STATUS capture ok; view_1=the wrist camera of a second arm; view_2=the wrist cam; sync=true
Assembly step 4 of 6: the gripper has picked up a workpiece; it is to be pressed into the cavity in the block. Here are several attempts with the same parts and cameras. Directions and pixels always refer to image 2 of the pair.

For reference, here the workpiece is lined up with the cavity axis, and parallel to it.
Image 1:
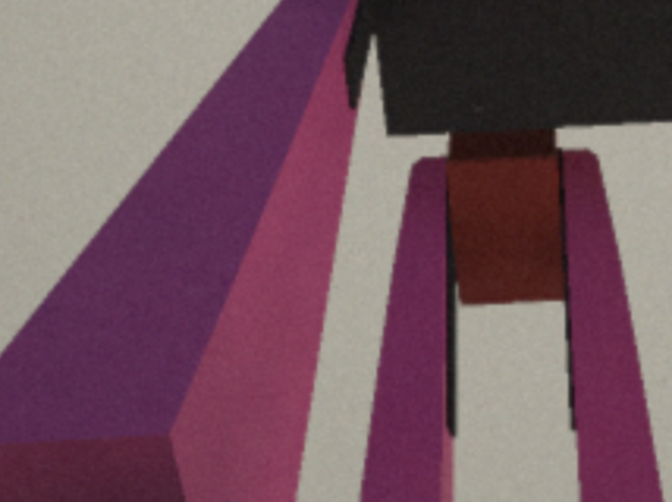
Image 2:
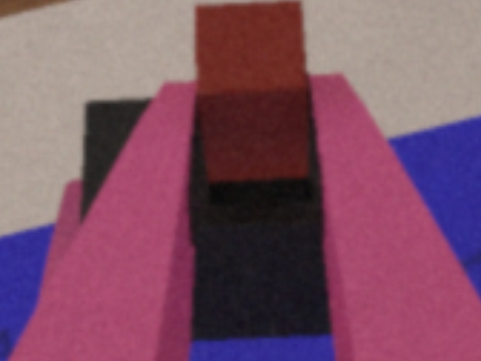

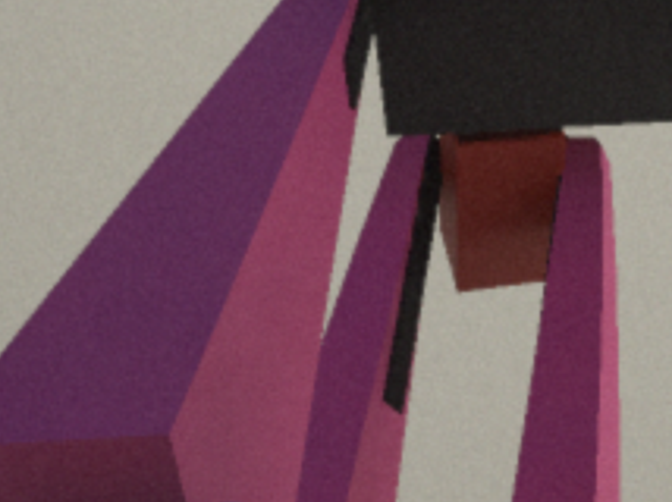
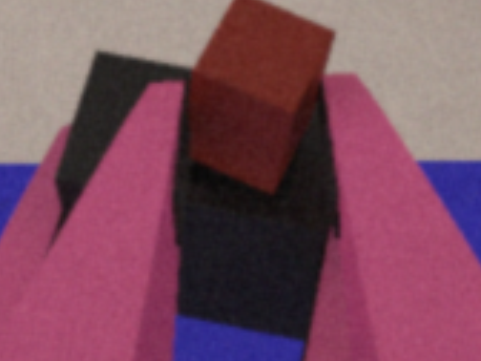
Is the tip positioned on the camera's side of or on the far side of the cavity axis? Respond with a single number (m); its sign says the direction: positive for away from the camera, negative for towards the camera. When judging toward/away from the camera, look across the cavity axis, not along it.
0.000
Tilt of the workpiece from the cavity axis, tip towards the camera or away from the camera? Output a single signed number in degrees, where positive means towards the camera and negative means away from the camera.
-0.7
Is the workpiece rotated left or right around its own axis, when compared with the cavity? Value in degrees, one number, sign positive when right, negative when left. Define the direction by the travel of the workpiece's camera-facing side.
-12.6
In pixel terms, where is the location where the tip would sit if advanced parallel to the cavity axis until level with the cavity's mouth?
(247, 148)
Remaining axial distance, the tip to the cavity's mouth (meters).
0.003 m

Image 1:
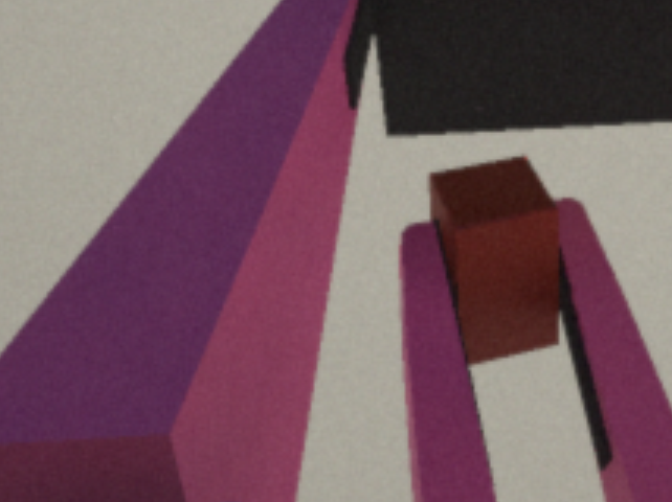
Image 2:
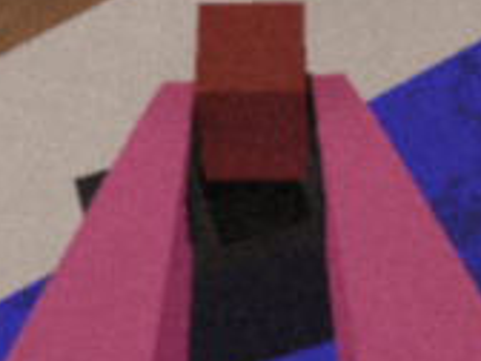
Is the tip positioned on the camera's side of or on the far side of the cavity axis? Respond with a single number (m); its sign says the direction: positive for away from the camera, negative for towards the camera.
0.000
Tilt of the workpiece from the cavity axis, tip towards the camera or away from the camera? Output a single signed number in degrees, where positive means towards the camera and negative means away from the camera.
0.2
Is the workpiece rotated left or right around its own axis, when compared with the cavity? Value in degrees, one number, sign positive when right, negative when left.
-18.1
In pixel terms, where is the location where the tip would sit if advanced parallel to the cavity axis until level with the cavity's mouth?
(265, 188)
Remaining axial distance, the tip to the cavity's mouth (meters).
0.016 m

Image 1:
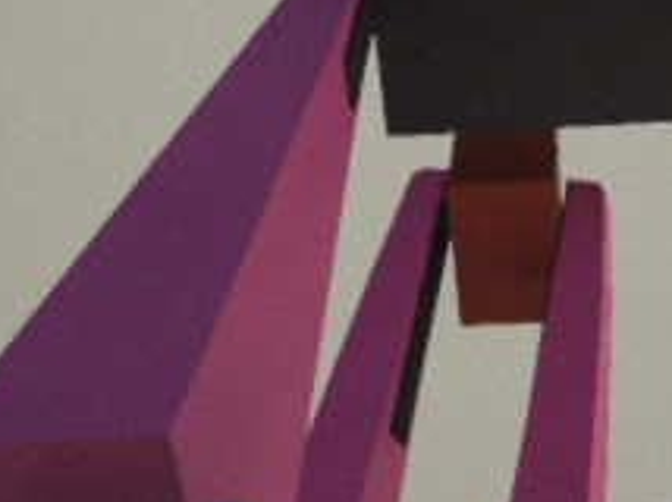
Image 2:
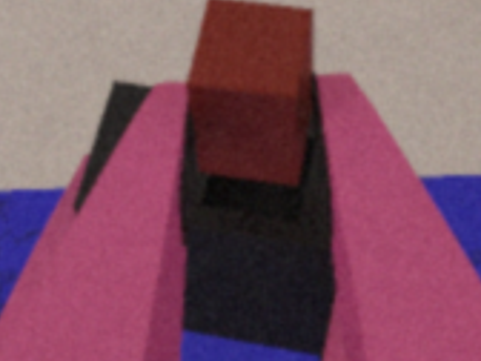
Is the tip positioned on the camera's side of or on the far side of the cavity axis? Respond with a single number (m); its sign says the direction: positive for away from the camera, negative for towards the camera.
0.000
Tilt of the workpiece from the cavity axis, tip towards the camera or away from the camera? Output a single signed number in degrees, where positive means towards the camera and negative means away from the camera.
0.0
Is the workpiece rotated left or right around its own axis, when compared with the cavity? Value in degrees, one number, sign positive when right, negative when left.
1.5
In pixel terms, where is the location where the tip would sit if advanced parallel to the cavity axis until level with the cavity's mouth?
(259, 171)
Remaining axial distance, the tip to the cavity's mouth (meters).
0.010 m
